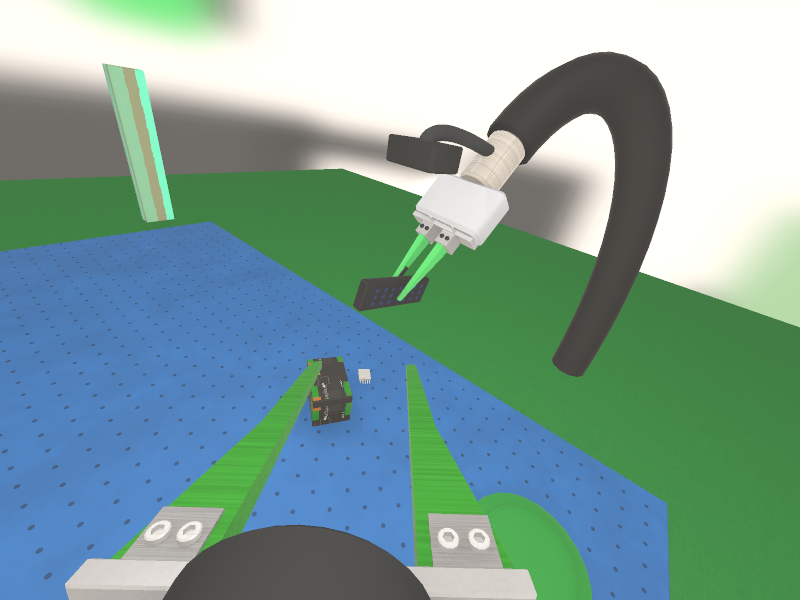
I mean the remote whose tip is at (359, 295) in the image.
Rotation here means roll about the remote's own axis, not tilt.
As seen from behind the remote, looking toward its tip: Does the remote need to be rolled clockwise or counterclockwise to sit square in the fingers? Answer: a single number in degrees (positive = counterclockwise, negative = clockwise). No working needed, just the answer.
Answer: -4.3
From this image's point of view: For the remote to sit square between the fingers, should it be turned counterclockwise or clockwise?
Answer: counterclockwise
